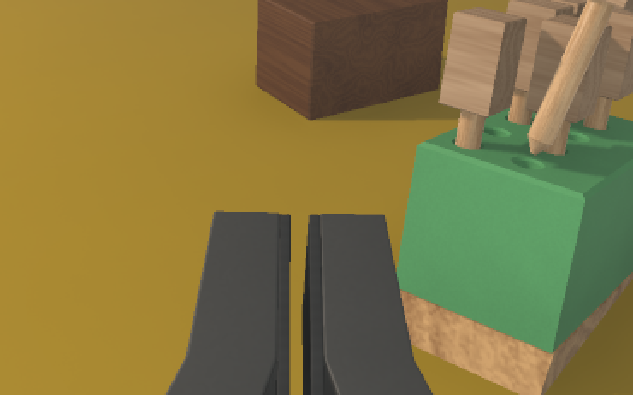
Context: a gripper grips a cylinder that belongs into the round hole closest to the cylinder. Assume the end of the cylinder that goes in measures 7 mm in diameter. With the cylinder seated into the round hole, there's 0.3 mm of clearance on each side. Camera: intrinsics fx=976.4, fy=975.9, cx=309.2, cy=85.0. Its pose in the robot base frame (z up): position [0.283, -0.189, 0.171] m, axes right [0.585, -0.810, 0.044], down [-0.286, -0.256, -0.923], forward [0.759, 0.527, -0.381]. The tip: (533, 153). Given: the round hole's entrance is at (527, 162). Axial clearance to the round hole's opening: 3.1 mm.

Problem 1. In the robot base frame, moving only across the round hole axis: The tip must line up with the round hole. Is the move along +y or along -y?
+y
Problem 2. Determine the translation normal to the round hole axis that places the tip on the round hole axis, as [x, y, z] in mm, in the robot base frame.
[0.1, 1.1, 0.0]
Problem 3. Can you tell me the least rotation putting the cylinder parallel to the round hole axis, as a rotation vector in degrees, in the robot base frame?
[-9, -11, 1]
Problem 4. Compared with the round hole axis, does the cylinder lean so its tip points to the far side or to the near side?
near side
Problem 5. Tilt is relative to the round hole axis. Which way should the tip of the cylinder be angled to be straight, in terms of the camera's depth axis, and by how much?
Away from the camera, 8°
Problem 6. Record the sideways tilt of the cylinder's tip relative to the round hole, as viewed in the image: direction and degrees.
Left, 12°
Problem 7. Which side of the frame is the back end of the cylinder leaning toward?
Right
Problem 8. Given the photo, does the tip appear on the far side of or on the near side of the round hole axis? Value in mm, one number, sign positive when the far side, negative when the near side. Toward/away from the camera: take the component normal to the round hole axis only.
-0.5
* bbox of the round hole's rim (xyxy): [513, 157, 541, 168]
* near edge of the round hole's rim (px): (526, 167)
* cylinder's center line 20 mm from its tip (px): (564, 85)
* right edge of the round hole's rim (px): (541, 165)
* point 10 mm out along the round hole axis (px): (534, 127)
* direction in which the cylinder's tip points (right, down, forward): [-0.36, 0.91, 0.19]
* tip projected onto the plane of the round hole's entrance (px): (531, 164)
